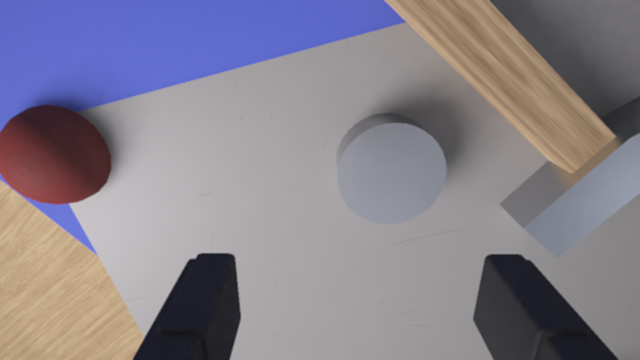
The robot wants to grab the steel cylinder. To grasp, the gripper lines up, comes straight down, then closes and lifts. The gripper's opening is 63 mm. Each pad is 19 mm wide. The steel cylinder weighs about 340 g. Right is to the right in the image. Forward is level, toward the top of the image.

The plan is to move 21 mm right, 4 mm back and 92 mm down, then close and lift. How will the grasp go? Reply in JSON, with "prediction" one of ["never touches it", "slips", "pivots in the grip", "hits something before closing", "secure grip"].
{"prediction": "secure grip"}

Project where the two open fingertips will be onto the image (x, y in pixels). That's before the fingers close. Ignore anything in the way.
(319, 175) and (447, 175)

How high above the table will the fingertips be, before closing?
14 mm

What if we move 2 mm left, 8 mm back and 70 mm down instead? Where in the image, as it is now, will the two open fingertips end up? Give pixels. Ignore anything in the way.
(268, 200) and (410, 200)
